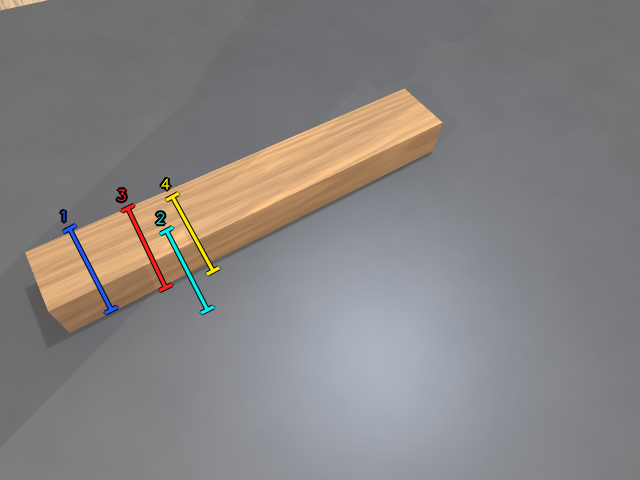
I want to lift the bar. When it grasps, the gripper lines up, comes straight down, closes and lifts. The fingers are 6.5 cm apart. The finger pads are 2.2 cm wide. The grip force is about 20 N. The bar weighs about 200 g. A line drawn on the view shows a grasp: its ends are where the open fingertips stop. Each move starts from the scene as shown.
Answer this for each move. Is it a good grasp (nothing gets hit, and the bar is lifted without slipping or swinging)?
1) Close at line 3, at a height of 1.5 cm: Yes.
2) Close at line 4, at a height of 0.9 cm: Yes.
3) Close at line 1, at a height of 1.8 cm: Yes.
